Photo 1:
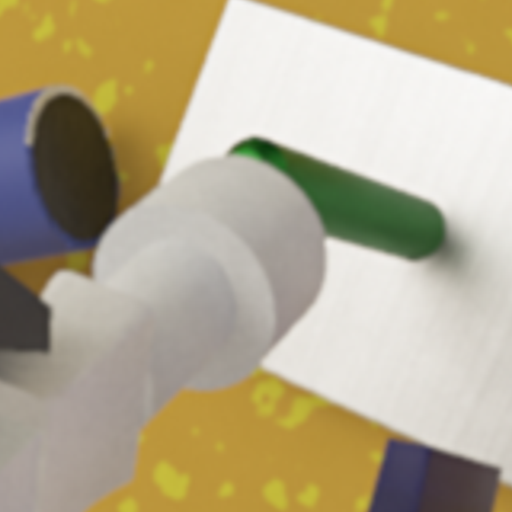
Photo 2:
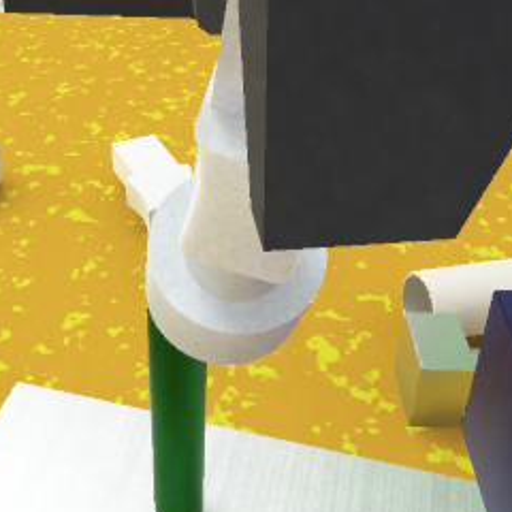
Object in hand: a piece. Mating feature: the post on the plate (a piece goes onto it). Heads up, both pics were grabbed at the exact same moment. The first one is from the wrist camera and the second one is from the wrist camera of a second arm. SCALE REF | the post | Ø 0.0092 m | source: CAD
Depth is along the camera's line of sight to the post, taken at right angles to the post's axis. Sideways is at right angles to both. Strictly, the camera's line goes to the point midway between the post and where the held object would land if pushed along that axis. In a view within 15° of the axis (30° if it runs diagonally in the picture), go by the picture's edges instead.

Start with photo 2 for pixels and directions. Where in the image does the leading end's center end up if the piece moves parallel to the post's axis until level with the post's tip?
[222, 341]
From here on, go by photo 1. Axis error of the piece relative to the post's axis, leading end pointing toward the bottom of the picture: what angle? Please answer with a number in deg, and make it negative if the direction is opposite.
-29
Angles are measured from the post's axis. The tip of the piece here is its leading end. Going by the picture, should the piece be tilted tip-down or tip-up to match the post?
tip-down
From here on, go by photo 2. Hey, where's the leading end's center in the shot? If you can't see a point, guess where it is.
[224, 288]
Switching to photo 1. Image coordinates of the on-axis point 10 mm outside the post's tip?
[198, 157]
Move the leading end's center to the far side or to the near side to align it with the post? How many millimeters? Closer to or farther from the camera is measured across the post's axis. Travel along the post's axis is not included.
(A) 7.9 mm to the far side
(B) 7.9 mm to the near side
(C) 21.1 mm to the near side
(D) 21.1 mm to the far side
A
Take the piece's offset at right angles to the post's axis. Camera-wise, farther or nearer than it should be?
Nearer
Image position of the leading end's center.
[239, 245]
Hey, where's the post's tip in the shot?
[242, 172]
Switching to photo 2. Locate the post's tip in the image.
[177, 298]
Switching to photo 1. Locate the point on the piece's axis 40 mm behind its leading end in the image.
[48, 423]
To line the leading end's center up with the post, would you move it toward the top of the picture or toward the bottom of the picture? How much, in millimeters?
up, 7.7 mm
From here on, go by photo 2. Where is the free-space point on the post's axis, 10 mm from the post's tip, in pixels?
[176, 243]
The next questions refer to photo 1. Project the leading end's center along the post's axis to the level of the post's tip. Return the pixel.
[280, 256]
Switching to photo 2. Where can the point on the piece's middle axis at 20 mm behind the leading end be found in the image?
[245, 223]
